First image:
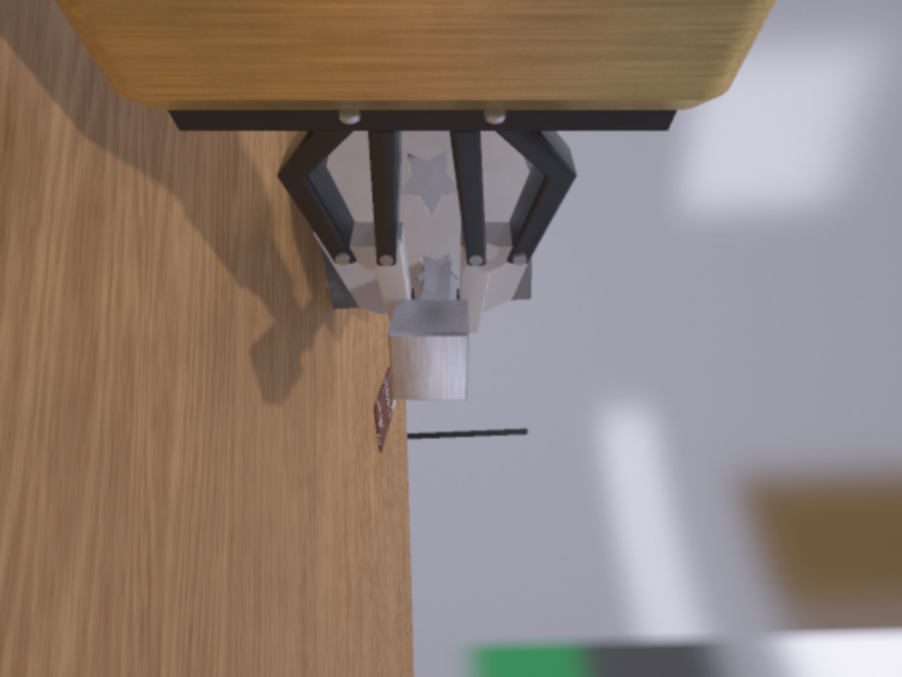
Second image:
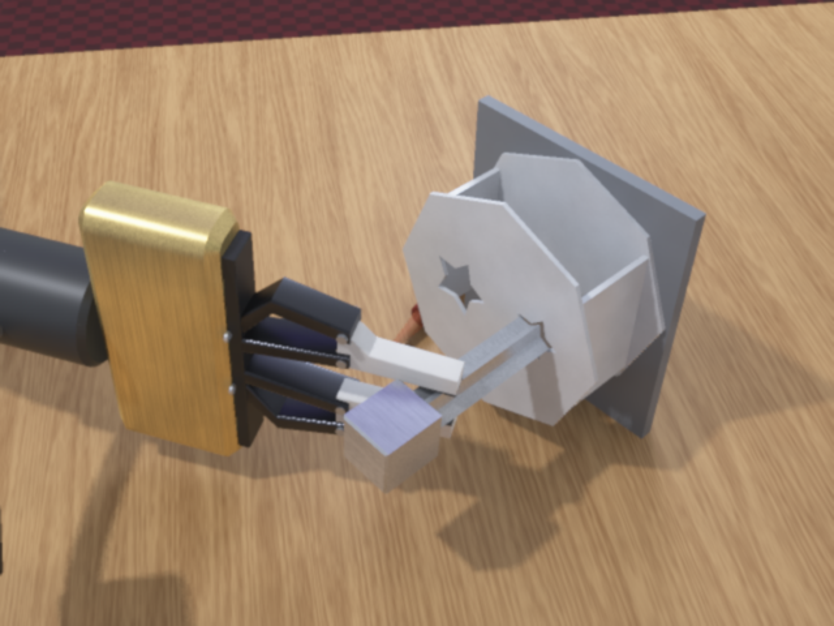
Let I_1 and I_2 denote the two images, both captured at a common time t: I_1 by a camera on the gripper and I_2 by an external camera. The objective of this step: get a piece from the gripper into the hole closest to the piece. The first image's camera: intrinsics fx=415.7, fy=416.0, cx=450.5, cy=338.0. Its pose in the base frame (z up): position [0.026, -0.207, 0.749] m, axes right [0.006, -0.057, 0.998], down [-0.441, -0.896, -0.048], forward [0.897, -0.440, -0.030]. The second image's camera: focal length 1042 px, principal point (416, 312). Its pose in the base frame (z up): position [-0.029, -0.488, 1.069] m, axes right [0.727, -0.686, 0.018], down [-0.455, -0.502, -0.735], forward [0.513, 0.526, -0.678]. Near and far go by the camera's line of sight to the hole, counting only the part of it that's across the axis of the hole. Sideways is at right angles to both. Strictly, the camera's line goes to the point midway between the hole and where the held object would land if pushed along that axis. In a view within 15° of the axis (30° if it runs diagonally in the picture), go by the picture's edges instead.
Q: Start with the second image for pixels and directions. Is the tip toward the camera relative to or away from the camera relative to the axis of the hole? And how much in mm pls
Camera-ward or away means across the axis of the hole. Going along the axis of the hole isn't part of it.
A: 2.5 mm toward
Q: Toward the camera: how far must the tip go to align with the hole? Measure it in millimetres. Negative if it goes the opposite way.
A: -2.5
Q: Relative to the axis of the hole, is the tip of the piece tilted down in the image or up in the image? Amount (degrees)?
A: 0.6° up
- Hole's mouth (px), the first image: (435, 273)
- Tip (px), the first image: (440, 275)
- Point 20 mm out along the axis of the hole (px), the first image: (434, 284)
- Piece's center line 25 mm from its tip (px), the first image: (438, 290)
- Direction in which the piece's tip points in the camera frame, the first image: [0.01, -0.45, 0.89]
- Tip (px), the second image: (531, 336)
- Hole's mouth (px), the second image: (533, 337)
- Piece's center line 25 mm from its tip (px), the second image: (494, 362)
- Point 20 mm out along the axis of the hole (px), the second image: (504, 358)
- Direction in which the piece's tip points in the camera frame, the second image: [0.72, -0.47, 0.51]
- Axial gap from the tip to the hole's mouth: 2.4 mm
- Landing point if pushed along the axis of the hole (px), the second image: (534, 333)
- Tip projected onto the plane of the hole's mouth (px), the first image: (440, 273)
